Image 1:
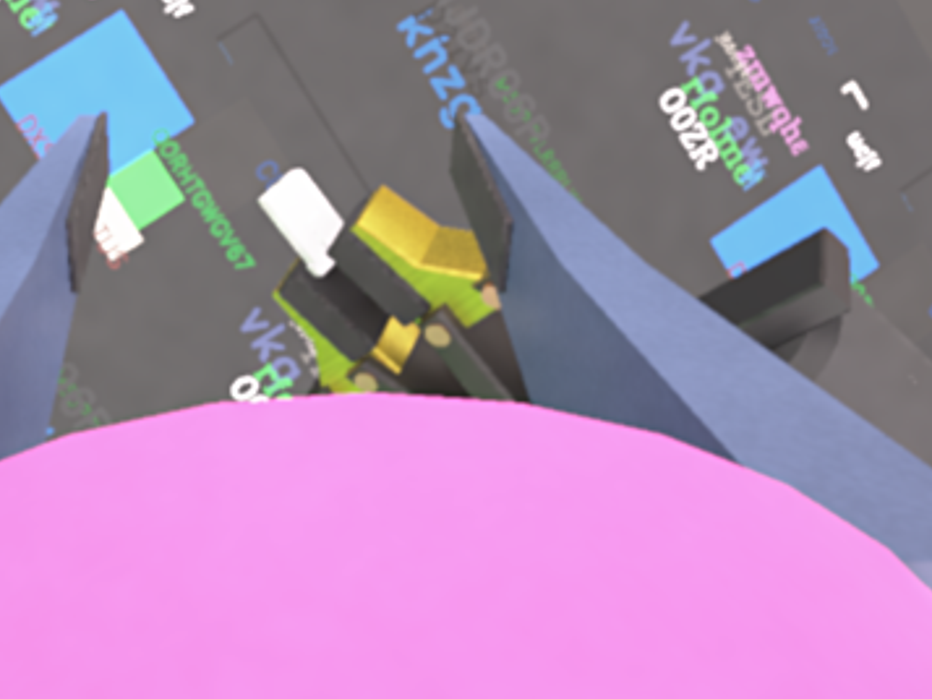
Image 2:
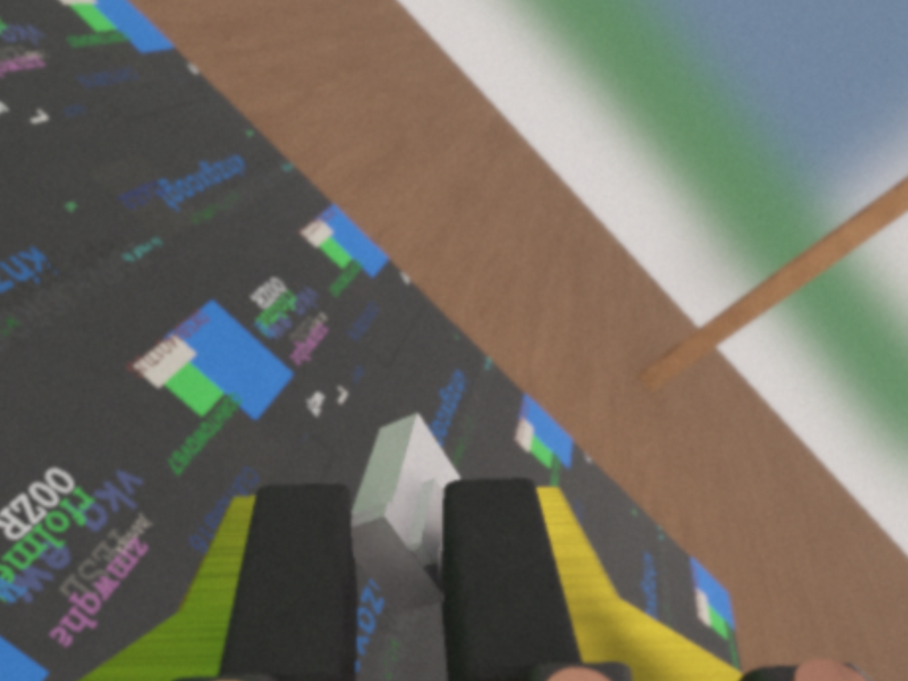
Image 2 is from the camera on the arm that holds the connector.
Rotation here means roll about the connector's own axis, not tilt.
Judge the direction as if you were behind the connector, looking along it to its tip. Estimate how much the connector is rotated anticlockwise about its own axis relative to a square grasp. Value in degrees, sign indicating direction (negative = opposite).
30.2

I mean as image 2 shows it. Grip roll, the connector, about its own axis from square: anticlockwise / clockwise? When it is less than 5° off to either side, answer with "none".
Anticlockwise

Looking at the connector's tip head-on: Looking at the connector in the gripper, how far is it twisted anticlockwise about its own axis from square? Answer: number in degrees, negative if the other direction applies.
-30.2
